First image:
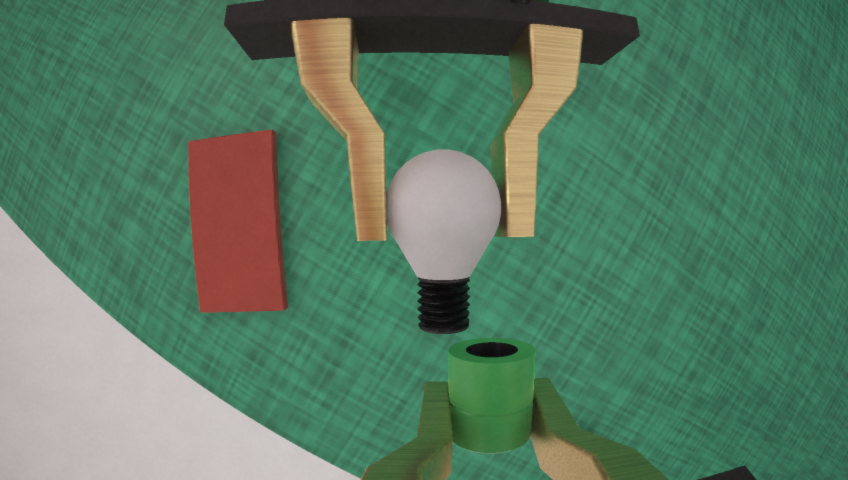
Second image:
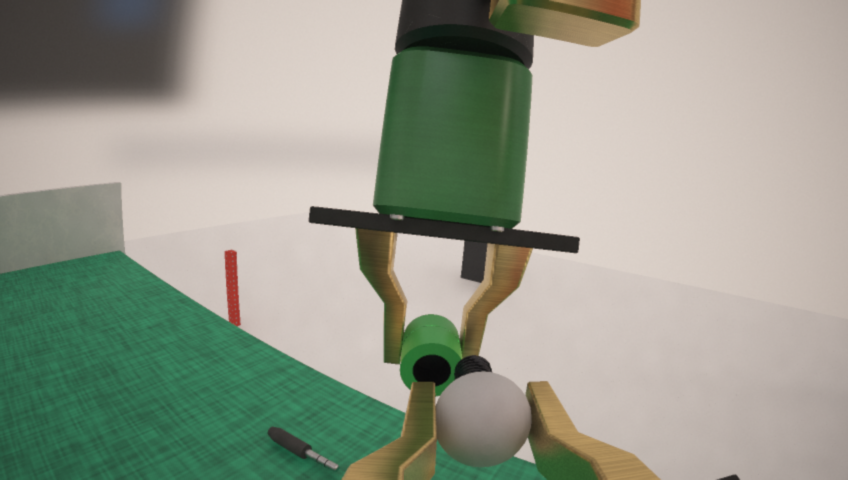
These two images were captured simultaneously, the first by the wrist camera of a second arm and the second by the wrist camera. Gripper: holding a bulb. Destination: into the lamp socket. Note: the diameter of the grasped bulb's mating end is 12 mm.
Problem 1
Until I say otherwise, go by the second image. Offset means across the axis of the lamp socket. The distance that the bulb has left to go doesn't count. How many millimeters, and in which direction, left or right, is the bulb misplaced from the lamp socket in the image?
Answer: 13.2 mm, right
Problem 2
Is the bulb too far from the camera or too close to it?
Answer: Too close to the camera, by 3.2 mm.
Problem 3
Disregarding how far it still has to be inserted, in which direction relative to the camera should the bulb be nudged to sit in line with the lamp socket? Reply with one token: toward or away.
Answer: away
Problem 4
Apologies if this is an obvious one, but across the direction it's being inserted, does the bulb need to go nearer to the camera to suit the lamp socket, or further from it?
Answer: further
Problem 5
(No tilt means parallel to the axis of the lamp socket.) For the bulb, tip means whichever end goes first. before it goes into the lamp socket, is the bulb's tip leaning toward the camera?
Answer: no
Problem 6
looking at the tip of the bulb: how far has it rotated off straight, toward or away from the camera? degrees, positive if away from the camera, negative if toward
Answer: +3°
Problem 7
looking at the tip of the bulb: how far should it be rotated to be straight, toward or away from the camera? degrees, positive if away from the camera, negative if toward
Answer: -3°
